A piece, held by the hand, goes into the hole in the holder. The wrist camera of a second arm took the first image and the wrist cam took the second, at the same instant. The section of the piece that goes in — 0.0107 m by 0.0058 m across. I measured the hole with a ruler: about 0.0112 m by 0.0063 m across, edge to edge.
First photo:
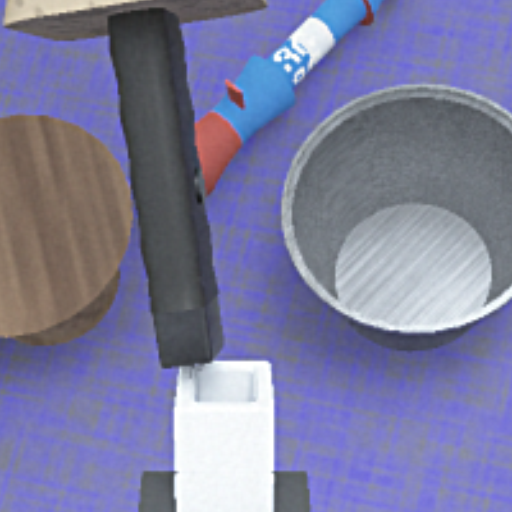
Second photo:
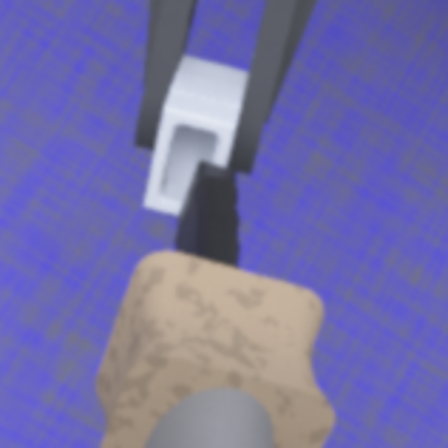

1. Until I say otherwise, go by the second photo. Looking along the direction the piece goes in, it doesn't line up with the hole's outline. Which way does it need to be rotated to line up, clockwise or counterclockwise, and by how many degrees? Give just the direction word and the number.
counterclockwise 6.4
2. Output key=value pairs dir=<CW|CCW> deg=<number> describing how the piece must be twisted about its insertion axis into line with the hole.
dir=CCW deg=6.4
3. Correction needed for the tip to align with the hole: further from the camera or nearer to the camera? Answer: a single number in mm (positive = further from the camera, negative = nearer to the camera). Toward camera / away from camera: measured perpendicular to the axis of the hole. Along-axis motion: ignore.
-2.2
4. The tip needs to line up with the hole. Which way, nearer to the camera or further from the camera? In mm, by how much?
Nearer, 2.2 mm
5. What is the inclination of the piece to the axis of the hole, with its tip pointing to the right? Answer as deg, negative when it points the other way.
-8.1
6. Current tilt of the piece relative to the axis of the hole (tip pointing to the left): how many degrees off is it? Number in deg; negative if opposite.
8.1
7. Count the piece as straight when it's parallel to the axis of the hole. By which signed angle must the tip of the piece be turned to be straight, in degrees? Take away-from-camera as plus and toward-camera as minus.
+8.3°
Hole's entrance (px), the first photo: (224, 383)
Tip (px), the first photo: (193, 357)
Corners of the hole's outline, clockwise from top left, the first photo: (197, 366), (252, 366), (254, 401), (194, 401)
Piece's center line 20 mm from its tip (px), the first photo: (166, 169)
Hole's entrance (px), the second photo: (188, 167)
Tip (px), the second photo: (206, 194)
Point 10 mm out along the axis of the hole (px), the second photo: (180, 195)
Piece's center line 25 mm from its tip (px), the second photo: (206, 301)
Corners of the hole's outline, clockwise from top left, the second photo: (175, 124), (218, 136), (201, 209), (159, 198)
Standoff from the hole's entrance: 2.2 mm
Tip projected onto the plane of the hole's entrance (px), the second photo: (207, 188)
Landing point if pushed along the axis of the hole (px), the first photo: (194, 375)
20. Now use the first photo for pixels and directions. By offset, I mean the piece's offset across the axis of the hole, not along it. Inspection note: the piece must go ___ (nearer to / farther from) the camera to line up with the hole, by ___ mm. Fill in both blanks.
Nearer to, 2.4 mm
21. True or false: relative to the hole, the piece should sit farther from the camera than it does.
False
